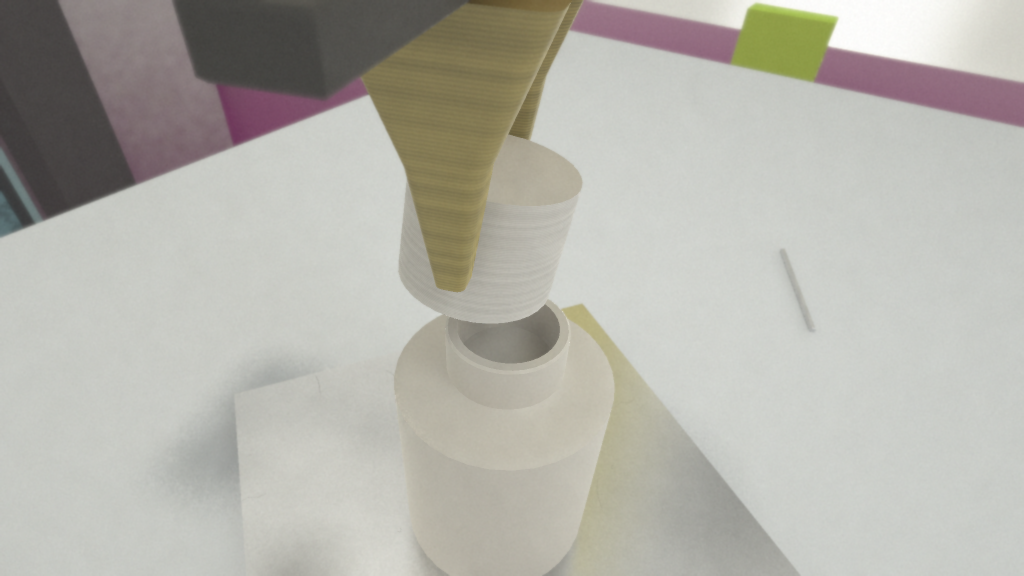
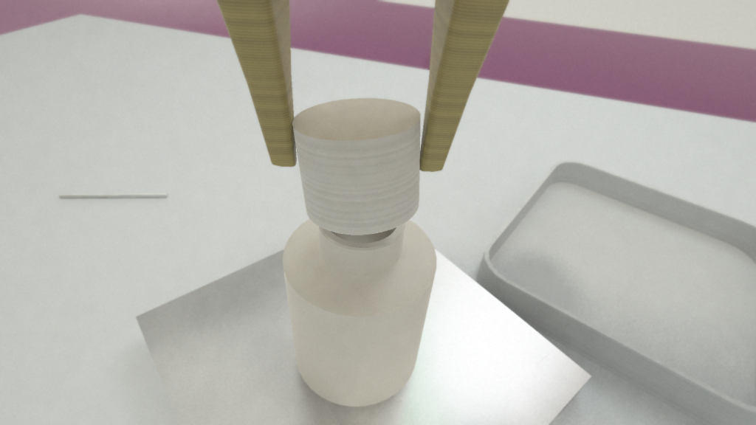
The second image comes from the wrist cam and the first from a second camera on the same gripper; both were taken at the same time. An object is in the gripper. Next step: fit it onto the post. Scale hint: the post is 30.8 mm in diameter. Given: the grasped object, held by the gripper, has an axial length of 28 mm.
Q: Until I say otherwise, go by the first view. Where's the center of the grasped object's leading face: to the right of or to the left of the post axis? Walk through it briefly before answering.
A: Leading end at (475, 274), post at (508, 325)
Gap along the axis ≈ 13.6 mm
Pushed straight on, it lands at (474, 317)
Its miss has a component of 34.0 px left
Scale that way ≈ 4.07 px/mm
Offset = 34.0 / 4.07 = 8.4 mm
Answer: left
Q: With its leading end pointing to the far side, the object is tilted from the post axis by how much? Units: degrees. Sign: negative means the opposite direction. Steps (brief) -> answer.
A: If it were straight, the object would be seen about 52° from end-on
It's seen about 56° from end-on
Its upper end leans 56 - 52 = 4° to the far side, so its leading end points to the near side
Answer: -4
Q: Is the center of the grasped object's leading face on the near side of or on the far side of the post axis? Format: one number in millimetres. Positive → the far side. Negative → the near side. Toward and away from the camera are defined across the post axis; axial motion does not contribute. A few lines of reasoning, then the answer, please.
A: The first view: leading end at (475, 274), post at (508, 325)
The second view: leading end at (362, 203), post at (362, 218)
Let g be the gap along the axis, d the offset away from the first view's camera, and s the offset to the right in the first view
s ≈ -8.3 mm
In the first view it looks 11.1 mm out along the axis: 0.73 g + 0.68 d + 0.03 s = 11.1
In the second view it looks 0.0 mm across the axis (right is positive): -0.97 d - 0.25 s = 0.0
Solving: g = 13.6 mm, d = 2.1 mm
Answer: 2.1
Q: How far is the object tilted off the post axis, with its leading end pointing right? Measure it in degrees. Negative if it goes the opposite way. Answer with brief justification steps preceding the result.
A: Leading end at (475, 274)
20 mm back along its center line: (491, 197)
If it were straight, that would be at (476, 198)
The difference has a component of 13.9 px right
At about 4.79 px/mm, that's 13.9 / 4.79 = 2.9 mm
Its upper end leans asin(2.9 / 20) = 8° that way, so its leading end points left
Answer: -8
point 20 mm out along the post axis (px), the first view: (513, 259)
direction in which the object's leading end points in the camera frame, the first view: [-0.20, 0.80, 0.57]
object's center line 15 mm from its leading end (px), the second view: (359, 159)
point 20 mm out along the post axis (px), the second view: (363, 170)
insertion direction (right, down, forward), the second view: [-0.06, 0.77, 0.63]
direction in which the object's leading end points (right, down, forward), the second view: [0.04, 0.85, 0.53]
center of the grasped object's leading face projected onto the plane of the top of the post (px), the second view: (361, 234)
